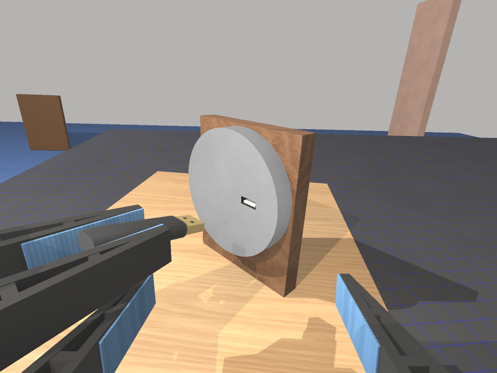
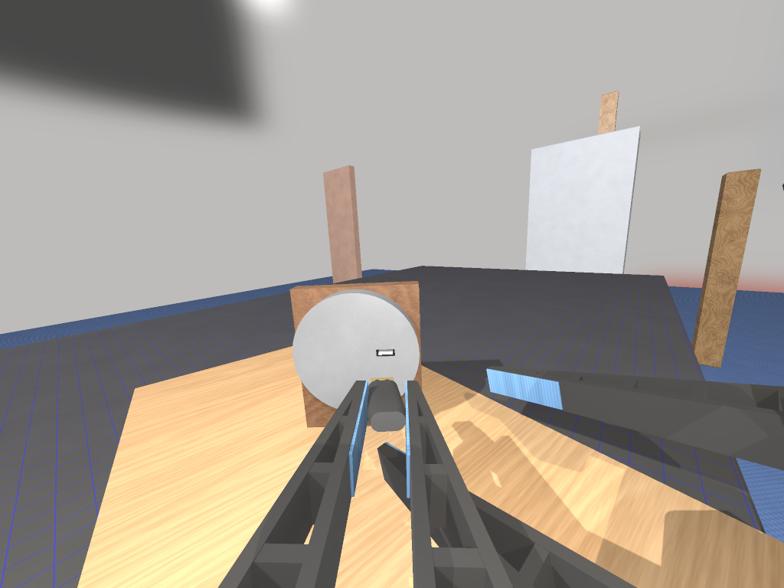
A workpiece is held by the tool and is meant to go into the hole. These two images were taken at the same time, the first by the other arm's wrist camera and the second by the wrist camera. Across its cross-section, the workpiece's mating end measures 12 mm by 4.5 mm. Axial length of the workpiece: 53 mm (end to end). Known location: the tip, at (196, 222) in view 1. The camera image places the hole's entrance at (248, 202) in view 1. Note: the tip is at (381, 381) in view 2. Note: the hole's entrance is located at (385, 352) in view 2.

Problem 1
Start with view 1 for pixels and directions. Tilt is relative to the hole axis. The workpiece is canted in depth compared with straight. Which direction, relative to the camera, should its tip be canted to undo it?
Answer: Toward the camera
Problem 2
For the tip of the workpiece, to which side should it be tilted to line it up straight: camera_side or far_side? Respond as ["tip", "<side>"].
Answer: ["tip", "camera_side"]
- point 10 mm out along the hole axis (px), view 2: (384, 359)
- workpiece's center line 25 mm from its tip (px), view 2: (384, 396)
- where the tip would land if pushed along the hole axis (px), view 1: (248, 202)
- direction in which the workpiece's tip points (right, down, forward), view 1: [0.57, -0.04, 0.82]
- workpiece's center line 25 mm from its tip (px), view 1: (153, 230)
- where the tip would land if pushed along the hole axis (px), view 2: (385, 352)
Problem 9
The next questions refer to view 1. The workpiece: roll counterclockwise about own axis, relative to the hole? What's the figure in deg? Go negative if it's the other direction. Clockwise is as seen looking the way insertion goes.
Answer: -2
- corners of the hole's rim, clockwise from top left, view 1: (241, 195), (256, 202), (255, 210), (241, 203)
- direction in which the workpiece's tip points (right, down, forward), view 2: [-0.08, 0.04, 1.00]
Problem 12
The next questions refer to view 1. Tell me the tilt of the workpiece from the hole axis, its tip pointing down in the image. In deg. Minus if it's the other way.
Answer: 8
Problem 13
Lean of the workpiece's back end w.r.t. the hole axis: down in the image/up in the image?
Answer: up
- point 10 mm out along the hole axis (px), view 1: (236, 207)
